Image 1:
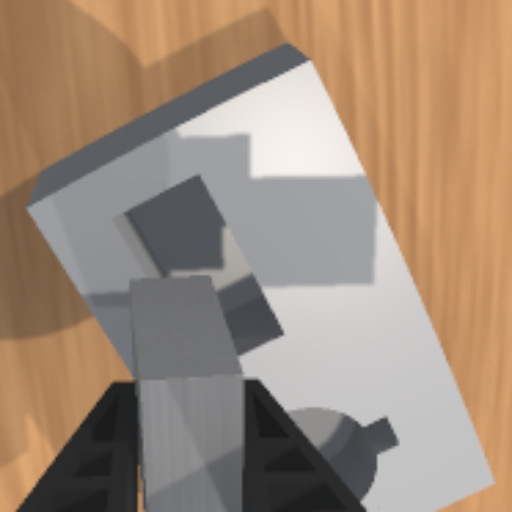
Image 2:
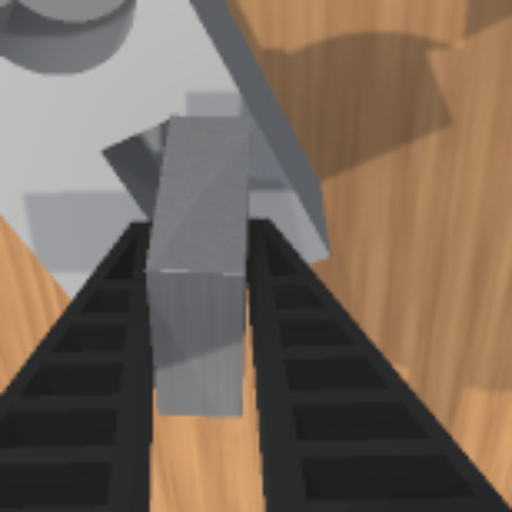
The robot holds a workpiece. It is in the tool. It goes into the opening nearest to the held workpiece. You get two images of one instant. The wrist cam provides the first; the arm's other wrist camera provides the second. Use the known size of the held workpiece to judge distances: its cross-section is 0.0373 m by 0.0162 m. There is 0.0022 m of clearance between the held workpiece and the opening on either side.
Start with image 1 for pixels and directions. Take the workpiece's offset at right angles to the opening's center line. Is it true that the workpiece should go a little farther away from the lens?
No
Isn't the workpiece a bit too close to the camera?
No
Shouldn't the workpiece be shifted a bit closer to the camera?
Yes
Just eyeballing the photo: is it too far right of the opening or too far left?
It's too far left.
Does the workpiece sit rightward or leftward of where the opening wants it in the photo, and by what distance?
Leftward, 8.1 mm
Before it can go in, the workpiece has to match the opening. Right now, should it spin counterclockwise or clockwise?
counterclockwise
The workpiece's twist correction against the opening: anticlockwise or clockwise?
The twist correction is anticlockwise.
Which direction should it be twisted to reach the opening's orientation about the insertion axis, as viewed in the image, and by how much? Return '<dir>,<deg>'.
counterclockwise,26.5
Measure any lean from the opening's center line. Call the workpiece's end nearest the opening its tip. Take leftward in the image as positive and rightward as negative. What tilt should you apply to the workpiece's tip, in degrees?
-2.7°
